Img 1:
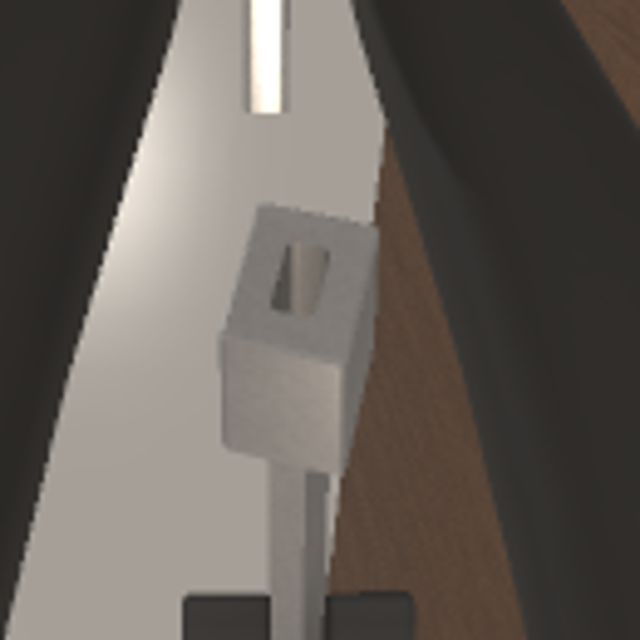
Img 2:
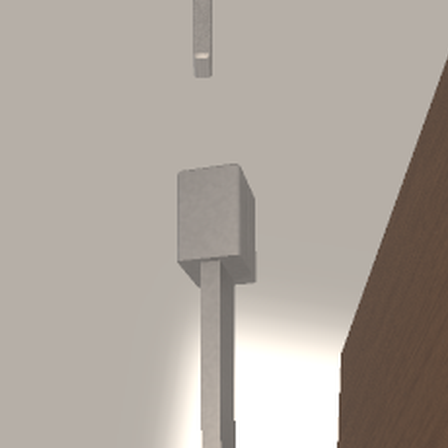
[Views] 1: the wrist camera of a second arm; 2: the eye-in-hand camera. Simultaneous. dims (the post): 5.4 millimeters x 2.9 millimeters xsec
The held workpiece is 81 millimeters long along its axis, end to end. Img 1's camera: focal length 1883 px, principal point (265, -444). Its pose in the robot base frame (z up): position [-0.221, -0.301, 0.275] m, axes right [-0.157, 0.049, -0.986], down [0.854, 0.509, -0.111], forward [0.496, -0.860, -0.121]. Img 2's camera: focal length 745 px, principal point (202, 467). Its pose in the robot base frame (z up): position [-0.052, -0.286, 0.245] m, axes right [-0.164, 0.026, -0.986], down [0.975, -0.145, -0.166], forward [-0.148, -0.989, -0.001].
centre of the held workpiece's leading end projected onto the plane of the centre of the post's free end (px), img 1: (302, 86)
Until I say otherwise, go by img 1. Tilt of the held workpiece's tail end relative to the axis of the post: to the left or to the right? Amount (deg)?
0°
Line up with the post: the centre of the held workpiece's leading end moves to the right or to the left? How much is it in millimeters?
left, 2 mm
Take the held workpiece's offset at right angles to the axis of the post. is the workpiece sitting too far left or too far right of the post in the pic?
too far right
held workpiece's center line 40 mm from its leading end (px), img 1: (299, 580)
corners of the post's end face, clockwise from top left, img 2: (195, 58), (208, 57), (209, 77), (196, 78)
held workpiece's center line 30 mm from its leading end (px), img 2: (218, 382)
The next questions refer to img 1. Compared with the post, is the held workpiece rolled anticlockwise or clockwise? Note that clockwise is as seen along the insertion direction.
anticlockwise
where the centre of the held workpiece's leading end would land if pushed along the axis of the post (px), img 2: (217, 68)
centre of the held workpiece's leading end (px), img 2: (217, 185)
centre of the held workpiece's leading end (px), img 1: (300, 278)
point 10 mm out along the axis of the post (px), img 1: (267, 191)
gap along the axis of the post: 19 mm
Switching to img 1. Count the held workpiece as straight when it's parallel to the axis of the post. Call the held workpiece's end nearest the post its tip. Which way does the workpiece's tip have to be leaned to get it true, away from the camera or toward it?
Away
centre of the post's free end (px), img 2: (202, 68)
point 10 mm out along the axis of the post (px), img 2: (202, 128)
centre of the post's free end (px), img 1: (267, 87)
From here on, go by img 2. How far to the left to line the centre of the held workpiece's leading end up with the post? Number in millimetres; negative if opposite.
2
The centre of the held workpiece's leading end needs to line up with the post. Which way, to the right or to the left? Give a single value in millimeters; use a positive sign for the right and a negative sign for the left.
-2
